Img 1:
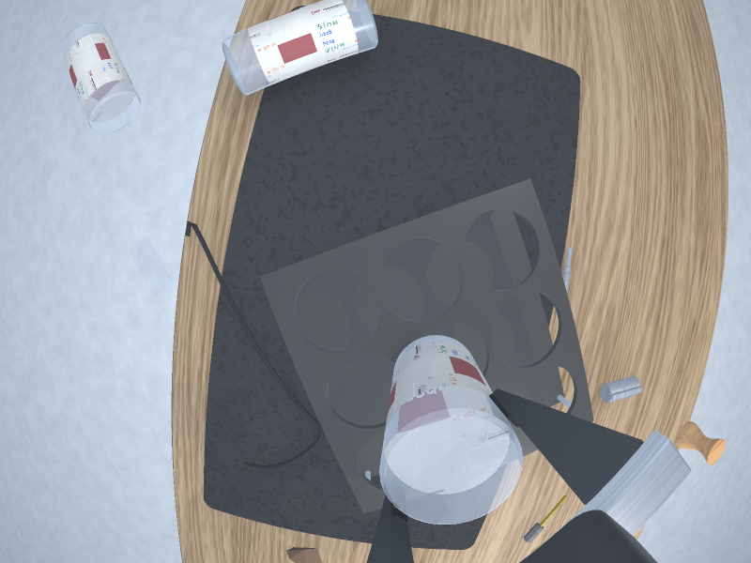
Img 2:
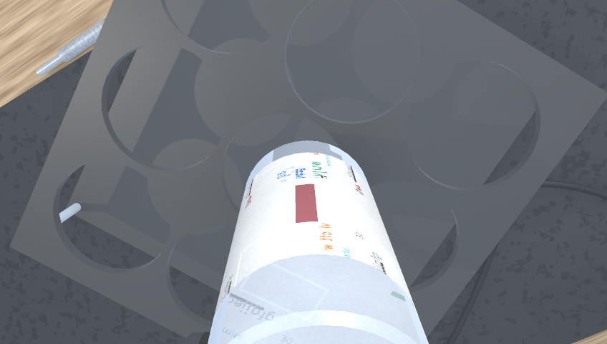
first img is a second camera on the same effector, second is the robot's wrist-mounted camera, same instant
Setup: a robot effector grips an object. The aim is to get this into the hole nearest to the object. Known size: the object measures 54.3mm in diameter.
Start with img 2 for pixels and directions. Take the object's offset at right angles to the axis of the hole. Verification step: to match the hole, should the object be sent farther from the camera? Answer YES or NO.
NO
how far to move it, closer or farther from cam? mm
closer, 4 mm
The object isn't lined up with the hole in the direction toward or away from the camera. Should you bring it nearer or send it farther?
Nearer
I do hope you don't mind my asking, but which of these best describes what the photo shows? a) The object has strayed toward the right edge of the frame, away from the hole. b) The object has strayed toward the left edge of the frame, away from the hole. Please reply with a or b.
a
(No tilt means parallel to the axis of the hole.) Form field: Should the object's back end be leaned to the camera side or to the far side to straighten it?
The back end should be leaned 3° to the camera side.
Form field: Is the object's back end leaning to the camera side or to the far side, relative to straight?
The back end leans 3° to the far side.
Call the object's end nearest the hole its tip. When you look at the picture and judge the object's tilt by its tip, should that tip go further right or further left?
The tip should go further right.
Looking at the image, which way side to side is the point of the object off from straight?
Left
